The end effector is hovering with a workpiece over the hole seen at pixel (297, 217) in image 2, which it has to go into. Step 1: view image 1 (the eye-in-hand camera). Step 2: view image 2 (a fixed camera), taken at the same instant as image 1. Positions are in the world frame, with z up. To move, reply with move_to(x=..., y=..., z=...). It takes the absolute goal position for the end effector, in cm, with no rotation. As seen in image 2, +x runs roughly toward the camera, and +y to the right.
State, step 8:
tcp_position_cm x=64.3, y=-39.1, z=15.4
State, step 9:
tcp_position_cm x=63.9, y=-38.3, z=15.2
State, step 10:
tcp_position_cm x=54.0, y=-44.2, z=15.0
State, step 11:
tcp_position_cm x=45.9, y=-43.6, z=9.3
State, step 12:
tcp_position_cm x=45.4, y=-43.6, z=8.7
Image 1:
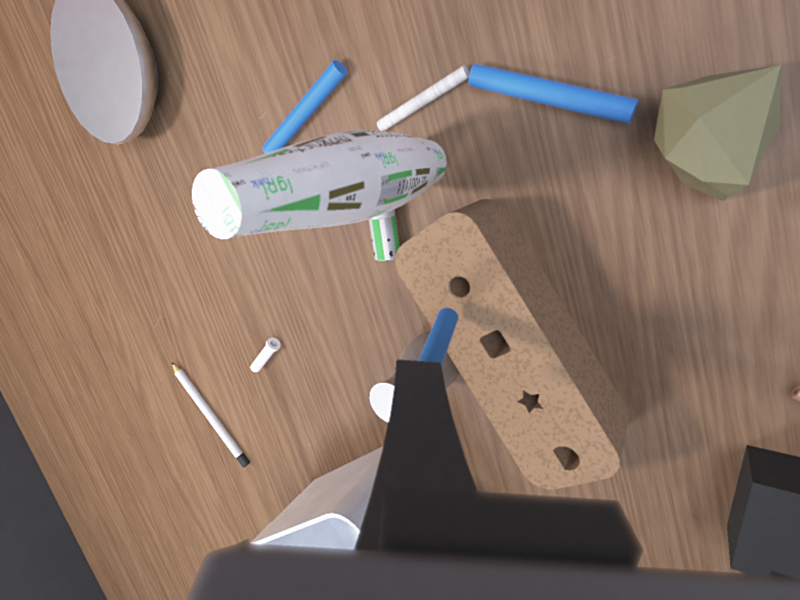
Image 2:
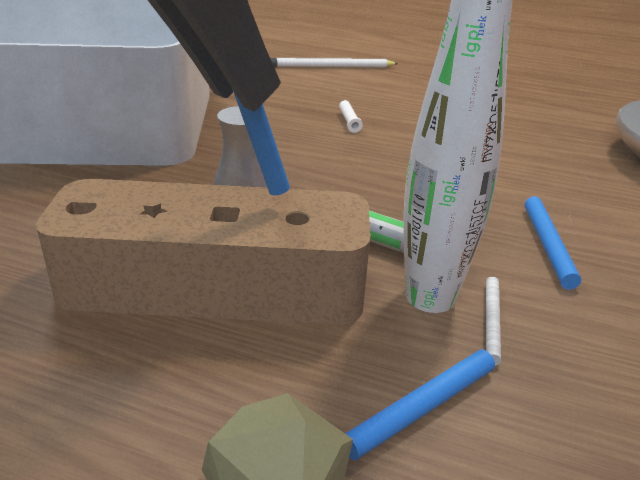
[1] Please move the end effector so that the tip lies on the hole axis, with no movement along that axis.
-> move_to(x=46.1, y=-42.8, z=8.7)
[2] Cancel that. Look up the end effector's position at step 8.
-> x=64.3, y=-39.1, z=15.4
